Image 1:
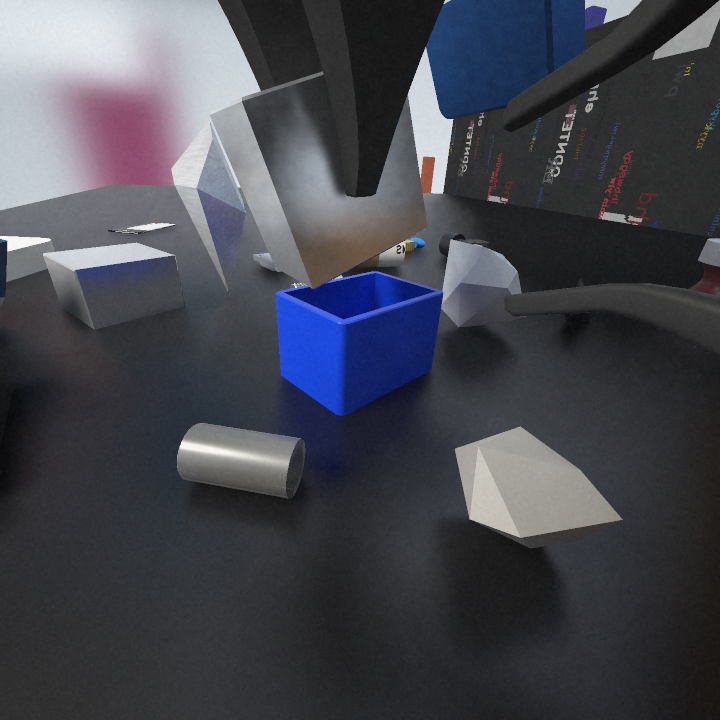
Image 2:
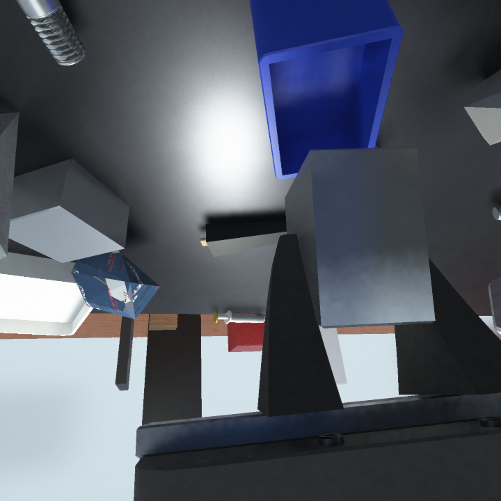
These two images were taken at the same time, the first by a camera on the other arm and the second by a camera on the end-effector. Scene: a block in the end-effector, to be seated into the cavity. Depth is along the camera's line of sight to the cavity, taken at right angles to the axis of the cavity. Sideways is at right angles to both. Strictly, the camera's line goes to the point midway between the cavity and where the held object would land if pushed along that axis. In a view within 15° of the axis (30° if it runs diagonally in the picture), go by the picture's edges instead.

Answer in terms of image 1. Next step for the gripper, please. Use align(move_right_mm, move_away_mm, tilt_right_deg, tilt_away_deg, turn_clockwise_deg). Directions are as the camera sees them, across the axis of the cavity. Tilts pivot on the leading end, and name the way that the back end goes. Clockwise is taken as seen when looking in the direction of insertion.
align(4.8, 6.5, 17, 10, -11)
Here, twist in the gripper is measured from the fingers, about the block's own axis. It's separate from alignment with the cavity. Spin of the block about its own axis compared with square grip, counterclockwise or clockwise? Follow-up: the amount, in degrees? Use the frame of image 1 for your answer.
counterclockwise, 1 degree
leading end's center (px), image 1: [349, 250]
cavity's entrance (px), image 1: [362, 291]
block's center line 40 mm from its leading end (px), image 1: [305, 98]
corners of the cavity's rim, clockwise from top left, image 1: [283, 292], [375, 272], [436, 291], [343, 319]
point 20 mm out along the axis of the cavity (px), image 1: [365, 231]
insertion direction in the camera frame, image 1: [-0.04, 0.88, 0.47]
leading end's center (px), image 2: [337, 176]
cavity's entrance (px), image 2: [325, 121]
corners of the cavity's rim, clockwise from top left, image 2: [268, 63], [392, 38], [364, 161], [282, 175]
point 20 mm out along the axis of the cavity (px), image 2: [338, 171]
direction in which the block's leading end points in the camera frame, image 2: [-0.04, -0.99, 0.12]
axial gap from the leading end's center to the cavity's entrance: 15.4 mm
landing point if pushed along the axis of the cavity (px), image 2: [328, 139]
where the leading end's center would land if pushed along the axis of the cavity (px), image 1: [348, 297]
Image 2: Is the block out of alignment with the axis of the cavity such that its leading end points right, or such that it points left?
right
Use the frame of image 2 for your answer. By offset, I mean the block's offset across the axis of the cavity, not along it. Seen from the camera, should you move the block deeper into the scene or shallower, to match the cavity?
Shallower
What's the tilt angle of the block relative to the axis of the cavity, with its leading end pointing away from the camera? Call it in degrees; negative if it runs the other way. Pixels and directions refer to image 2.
-18
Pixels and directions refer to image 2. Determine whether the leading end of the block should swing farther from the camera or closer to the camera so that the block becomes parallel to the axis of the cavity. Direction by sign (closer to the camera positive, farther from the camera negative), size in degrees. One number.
-18
